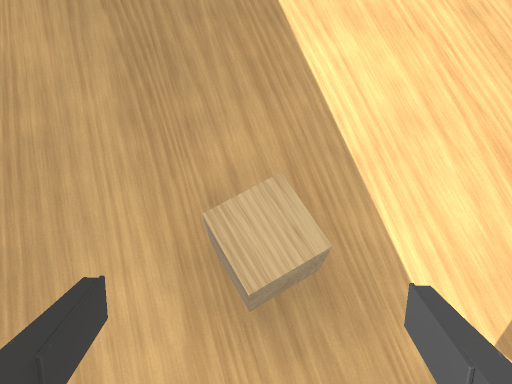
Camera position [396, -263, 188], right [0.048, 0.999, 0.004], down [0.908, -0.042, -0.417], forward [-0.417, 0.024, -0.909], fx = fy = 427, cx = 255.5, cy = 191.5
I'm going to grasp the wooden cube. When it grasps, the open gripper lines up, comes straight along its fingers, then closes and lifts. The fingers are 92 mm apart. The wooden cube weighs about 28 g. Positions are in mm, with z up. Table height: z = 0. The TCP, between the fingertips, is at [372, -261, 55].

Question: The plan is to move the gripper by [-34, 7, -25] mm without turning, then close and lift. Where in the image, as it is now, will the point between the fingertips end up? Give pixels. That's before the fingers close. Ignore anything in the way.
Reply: [269, 224]

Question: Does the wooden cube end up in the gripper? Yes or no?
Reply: Yes

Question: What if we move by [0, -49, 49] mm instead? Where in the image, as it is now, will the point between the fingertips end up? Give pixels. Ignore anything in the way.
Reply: [14, 267]

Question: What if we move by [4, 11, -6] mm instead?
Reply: [292, 316]

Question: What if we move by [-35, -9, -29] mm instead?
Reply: [228, 226]
